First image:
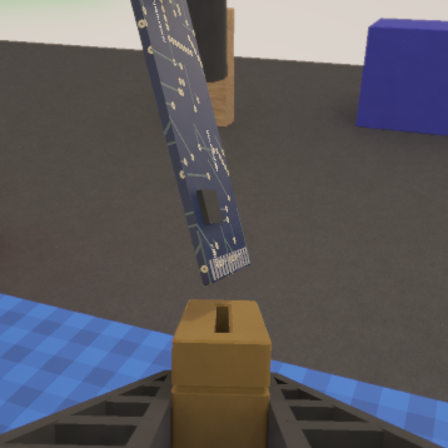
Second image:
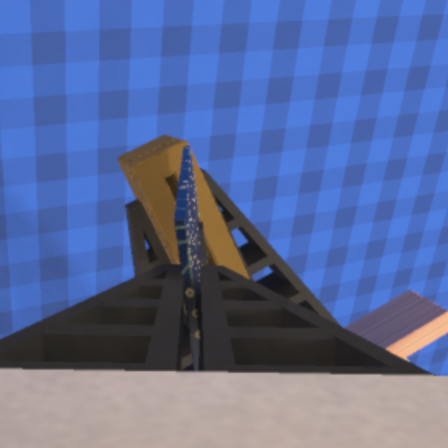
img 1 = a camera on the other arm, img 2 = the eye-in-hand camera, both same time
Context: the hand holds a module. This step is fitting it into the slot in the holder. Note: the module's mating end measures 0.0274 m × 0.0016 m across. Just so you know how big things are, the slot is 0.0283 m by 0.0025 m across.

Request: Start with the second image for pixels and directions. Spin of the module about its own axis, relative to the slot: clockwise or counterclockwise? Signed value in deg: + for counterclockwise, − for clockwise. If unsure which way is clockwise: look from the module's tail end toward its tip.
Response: -17
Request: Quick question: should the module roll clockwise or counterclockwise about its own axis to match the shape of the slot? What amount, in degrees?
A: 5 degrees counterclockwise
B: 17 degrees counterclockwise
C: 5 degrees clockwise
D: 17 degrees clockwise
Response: B
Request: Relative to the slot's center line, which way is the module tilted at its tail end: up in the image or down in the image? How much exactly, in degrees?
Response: 4 degrees down
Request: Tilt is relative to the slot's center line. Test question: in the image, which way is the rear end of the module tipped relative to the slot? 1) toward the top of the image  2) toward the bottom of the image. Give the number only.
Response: 2
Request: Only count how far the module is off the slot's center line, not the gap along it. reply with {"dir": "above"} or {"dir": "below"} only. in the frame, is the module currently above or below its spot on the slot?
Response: {"dir": "above"}
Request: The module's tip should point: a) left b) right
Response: a
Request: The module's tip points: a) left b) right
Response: b
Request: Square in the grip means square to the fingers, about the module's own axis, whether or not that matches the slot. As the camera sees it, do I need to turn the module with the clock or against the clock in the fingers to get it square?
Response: with
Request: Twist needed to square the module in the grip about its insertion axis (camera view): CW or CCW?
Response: CW
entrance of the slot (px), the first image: (222, 316)
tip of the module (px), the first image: (230, 274)
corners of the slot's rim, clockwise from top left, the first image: (216, 304), (228, 304), (229, 332), (214, 331)
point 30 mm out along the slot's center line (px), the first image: (226, 147)
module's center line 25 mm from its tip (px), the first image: (198, 146)
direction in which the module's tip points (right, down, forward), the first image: [0.24, 0.96, 0.12]
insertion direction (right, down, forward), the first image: [-0.03, 0.99, 0.15]
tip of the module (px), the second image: (194, 203)
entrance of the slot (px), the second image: (194, 228)
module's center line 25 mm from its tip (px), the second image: (193, 234)
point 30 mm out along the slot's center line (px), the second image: (231, 255)
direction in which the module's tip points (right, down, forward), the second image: [-0.03, -0.20, 0.98]
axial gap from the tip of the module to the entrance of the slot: 7.1 mm
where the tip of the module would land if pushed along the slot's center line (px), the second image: (186, 199)
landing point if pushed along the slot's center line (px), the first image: (229, 309)
